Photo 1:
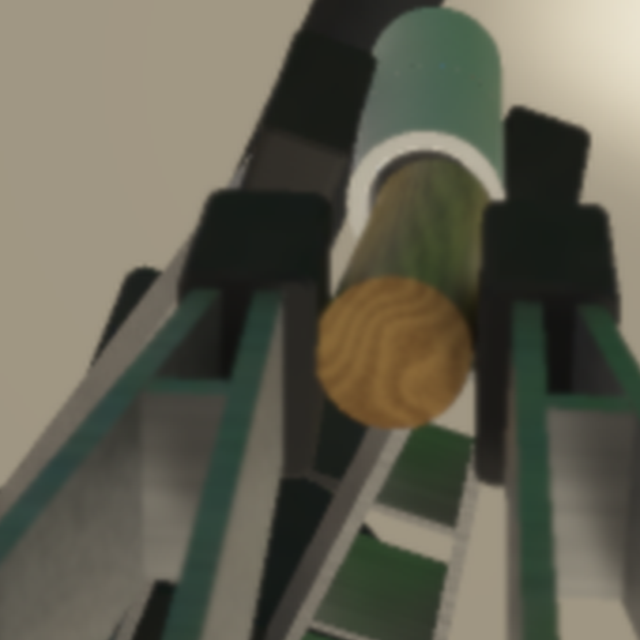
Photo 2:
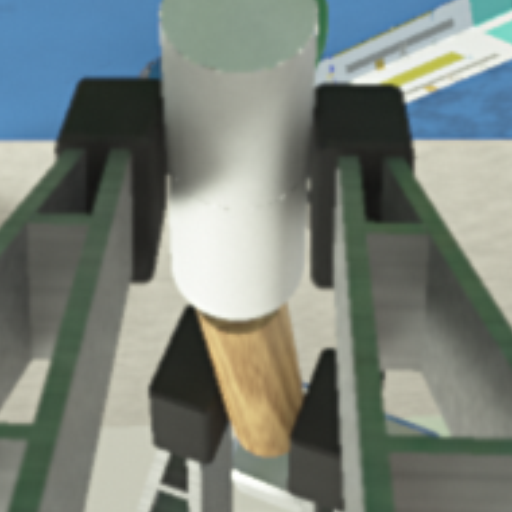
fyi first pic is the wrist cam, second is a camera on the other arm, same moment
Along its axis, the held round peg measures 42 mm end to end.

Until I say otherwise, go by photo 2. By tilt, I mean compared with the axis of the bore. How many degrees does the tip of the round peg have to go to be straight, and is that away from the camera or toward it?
8.5°, away from the camera
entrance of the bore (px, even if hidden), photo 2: (238, 261)
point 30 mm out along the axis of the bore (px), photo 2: (238, 398)

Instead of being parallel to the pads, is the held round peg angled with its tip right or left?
left

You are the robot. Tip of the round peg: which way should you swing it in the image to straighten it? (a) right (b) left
a

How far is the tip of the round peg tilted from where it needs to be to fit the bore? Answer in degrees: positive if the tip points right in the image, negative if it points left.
-5.9°
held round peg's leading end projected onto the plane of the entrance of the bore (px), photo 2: (239, 234)
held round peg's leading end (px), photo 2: (239, 291)
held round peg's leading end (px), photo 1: (434, 219)
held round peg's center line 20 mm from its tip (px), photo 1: (417, 274)
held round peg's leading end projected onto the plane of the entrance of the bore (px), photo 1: (438, 170)
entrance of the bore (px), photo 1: (425, 205)
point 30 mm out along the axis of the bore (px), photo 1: (413, 346)
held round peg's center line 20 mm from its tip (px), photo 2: (255, 357)
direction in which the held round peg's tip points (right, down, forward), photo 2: [-0.10, -0.60, -0.79]

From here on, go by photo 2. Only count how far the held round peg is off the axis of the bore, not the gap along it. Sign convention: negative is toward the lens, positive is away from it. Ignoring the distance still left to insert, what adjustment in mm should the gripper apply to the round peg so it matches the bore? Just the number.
-3.6

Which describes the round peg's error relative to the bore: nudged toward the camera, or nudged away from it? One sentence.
It's nudged away from the camera.
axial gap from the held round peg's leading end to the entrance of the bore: 0.0117 m

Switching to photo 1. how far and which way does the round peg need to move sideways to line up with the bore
1.0 mm left

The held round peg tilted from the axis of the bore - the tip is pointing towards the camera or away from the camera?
away
